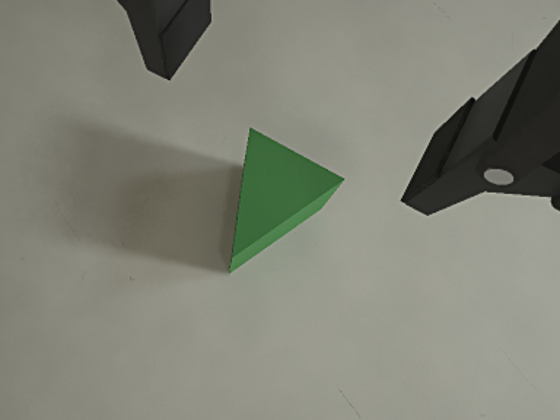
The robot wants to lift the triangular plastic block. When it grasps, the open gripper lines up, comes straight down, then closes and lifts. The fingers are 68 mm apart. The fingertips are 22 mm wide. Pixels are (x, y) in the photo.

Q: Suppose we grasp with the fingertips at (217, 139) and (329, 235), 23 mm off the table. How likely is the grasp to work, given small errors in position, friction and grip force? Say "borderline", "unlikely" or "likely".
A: likely
